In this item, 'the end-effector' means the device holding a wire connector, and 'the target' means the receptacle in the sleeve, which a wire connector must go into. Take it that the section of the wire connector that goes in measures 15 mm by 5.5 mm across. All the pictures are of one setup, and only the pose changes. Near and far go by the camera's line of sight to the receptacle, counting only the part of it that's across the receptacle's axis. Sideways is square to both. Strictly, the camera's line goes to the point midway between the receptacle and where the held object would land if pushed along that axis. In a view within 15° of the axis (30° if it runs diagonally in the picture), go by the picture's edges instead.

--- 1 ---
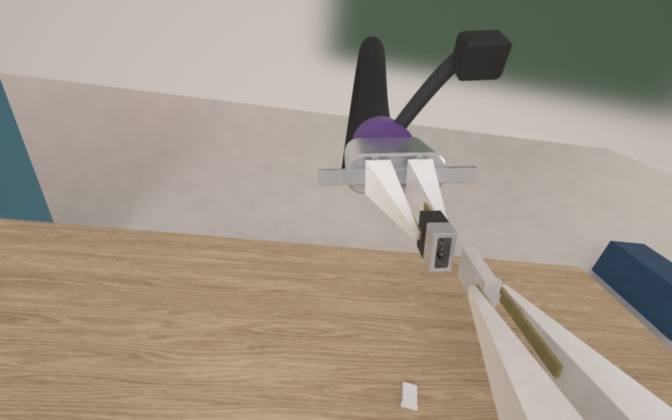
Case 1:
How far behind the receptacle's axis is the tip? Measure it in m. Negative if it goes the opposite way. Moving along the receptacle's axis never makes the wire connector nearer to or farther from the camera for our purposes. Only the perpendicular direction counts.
0.0075

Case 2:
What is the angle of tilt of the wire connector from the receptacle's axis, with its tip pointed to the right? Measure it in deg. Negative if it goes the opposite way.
1

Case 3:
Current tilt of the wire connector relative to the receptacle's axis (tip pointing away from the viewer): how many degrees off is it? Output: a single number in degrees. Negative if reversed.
-1

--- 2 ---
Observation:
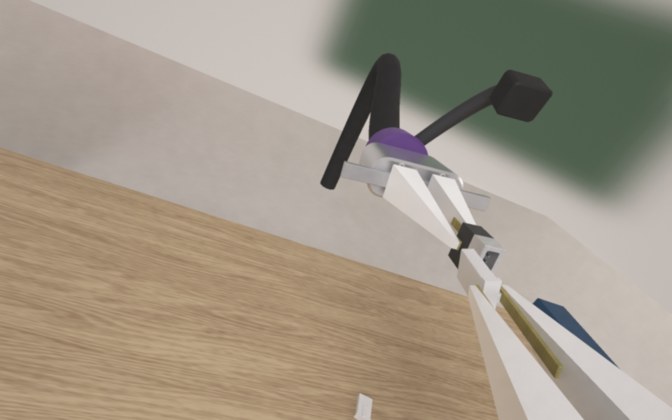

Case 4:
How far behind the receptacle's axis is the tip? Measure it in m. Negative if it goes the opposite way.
-0.0096

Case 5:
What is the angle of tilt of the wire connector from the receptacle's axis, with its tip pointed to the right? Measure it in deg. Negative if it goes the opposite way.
2

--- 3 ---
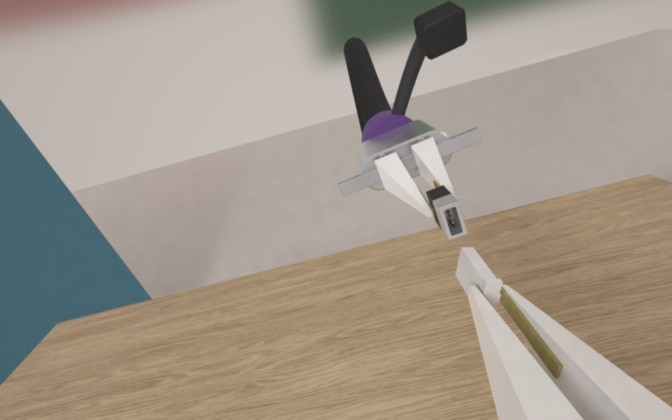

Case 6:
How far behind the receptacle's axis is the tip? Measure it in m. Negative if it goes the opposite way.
0.0028

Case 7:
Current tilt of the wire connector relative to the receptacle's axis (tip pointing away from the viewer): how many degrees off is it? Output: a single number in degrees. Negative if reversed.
-3

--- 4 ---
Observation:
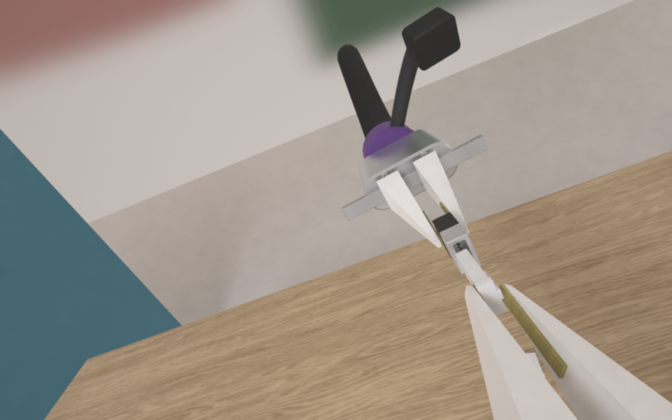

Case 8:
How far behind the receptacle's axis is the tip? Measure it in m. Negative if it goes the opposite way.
-0.0021

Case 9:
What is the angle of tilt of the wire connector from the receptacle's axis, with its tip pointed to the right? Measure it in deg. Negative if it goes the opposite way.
0

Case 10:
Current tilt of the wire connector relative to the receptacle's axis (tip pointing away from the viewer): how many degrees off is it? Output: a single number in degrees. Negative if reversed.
0

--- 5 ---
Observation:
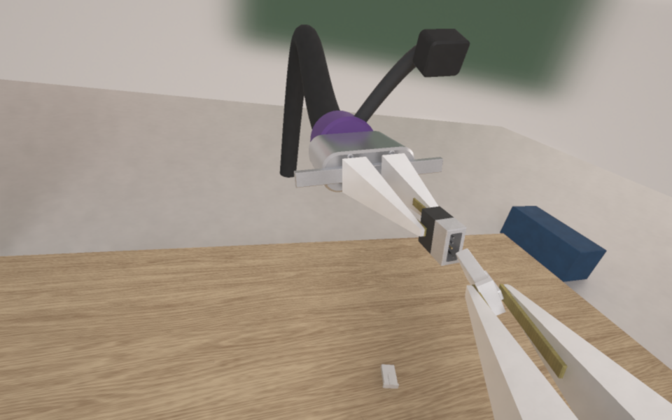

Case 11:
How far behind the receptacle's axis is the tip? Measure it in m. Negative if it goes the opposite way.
-0.0010

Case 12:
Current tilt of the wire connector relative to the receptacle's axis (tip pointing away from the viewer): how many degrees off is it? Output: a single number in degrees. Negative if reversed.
12

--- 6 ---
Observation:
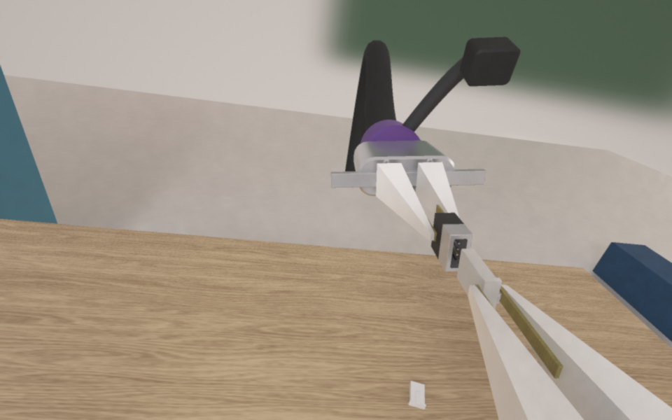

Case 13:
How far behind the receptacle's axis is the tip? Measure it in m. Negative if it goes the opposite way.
0.0000

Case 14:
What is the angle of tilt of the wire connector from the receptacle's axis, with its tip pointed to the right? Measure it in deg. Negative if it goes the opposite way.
0

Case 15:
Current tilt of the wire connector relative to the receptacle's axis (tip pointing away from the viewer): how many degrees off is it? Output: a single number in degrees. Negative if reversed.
0

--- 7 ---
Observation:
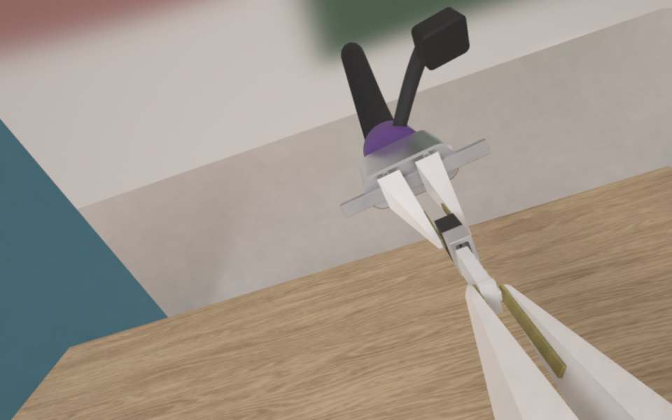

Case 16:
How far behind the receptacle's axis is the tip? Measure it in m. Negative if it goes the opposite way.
-0.0039

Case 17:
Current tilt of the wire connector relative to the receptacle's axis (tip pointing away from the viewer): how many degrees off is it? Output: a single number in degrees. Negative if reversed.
-5

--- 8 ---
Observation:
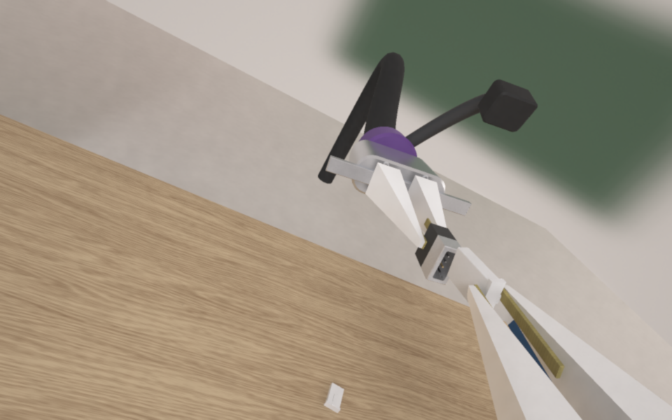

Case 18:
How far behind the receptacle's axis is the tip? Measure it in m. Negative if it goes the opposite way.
-0.0060

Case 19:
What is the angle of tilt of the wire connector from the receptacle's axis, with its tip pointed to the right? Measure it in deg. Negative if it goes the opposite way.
-7

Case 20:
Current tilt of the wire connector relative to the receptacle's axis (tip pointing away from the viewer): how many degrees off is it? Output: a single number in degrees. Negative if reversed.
-8
